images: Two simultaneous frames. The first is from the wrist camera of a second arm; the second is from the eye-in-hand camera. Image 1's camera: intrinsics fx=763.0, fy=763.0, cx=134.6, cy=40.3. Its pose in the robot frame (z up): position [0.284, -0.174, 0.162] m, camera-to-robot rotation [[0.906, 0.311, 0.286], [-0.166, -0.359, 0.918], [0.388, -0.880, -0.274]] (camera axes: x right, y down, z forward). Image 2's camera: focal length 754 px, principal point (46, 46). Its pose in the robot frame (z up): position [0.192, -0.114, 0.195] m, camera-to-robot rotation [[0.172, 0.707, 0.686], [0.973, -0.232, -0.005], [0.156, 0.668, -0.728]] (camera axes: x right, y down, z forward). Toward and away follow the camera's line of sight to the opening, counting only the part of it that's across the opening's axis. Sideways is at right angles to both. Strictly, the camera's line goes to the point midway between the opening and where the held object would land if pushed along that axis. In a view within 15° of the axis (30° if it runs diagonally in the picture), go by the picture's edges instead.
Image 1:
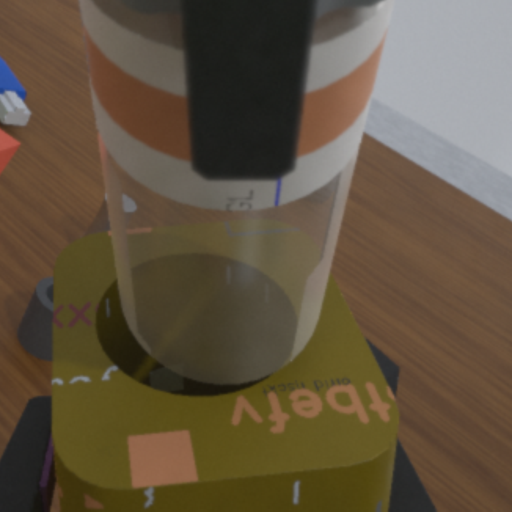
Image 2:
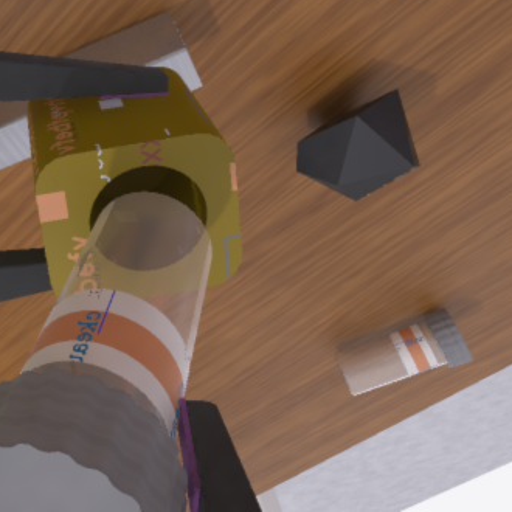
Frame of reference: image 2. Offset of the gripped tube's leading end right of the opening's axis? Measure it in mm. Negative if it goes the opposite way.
-1.0
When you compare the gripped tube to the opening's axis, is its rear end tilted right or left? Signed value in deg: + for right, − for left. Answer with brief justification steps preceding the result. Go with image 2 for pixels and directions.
Tip at (152, 243)
50 mm back along its center line: (88, 429)
If it were straight, that would be at (225, 442)
The difference has a component of 125.0 px left
At about 7.15 px/mm, that's 125.0 / 7.15 = 17.5 mm
Its rear end leans asin(17.5 / 50) = 20° that way, so its tip points right
Answer: -20
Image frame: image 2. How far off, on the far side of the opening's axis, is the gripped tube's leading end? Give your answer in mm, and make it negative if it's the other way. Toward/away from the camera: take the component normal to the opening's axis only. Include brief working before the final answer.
Image 2: tip at (152, 243), opening at (148, 219)
Image 1: tip at (218, 287), opening at (195, 316)
Let g be the gap along the axis, d the offset away from image 2's camera, and s the offset to the right in image 2
s ≈ -1.0 mm
In image 2 it looks 4.6 mm out along the axis: 0.54 g + 0.84 d = 4.6
In image 1 it looks 3.3 mm out along the axis: 0.75 g + 0.24 d + 0.62 s = 3.3
Solving: g = 4.4 mm, d = 2.7 mm
Answer: 2.7
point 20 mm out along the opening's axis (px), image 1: (194, 174)
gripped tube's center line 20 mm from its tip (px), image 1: (223, 188)
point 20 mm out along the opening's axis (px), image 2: (170, 277)
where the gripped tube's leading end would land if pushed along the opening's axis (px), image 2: (148, 231)
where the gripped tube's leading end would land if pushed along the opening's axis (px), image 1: (218, 316)
